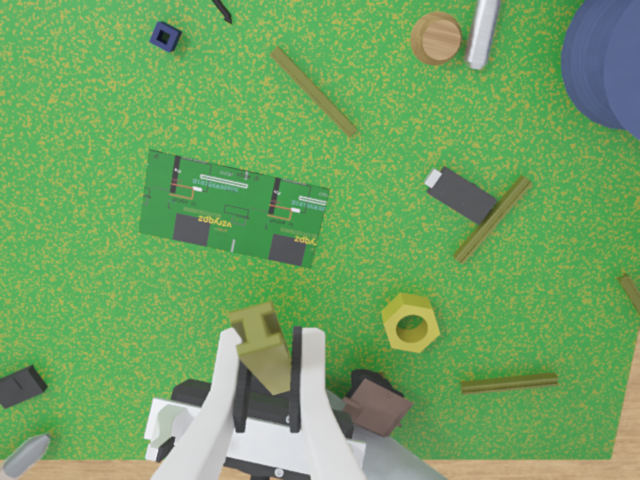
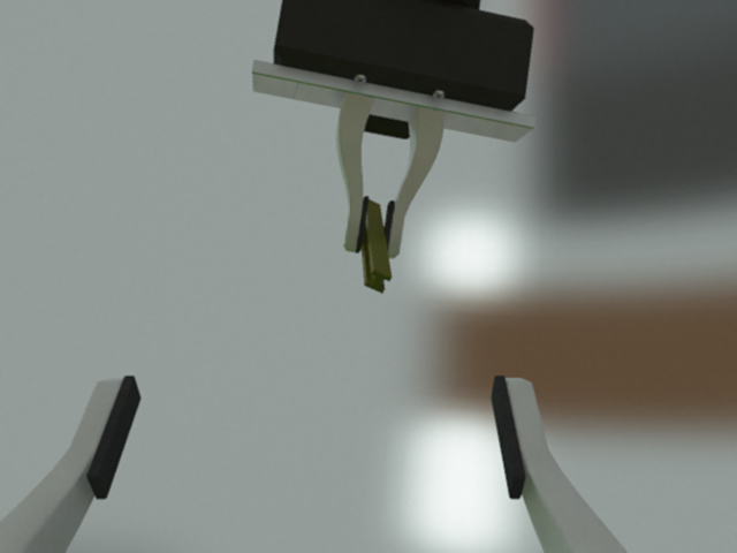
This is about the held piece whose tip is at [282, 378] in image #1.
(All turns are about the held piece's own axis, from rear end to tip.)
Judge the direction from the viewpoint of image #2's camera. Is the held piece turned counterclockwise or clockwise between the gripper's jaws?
Clockwise
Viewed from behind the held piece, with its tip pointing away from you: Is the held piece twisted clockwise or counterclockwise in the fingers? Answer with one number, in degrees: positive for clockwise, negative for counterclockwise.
-16
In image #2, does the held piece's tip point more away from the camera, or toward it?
Toward
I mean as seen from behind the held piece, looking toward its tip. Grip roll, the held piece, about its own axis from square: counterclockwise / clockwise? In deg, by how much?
16 deg counterclockwise
